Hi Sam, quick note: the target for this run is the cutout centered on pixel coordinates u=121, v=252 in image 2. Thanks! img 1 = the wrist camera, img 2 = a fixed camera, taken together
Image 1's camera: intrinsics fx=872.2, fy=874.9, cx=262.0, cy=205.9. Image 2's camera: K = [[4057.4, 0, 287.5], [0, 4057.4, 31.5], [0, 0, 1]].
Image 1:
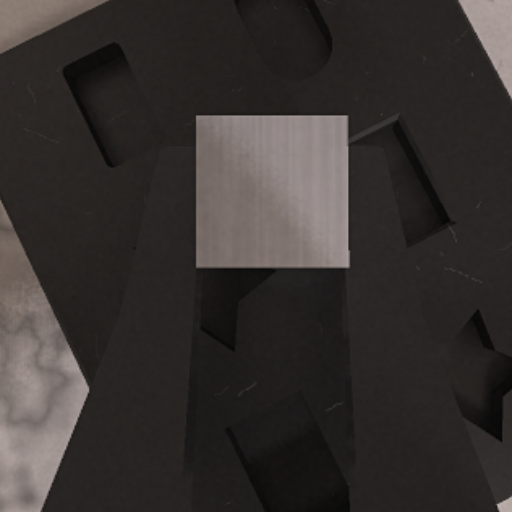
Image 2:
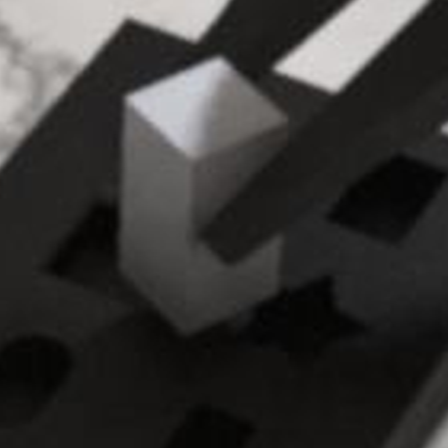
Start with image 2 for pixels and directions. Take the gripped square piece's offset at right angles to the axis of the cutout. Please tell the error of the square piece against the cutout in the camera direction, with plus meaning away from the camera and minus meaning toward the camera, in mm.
-12.6 mm

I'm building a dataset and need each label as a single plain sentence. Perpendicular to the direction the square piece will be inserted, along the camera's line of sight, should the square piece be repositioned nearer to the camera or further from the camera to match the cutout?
It should be repositioned further from the camera.

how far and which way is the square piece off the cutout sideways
13.1 mm right

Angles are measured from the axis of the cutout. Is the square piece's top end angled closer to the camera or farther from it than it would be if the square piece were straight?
It's angled farther from the camera.

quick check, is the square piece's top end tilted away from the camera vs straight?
yes

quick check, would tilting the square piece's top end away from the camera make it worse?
yes

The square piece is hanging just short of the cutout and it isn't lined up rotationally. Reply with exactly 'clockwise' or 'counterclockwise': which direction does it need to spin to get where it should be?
counterclockwise

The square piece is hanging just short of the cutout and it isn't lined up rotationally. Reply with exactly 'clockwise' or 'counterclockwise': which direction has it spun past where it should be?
clockwise
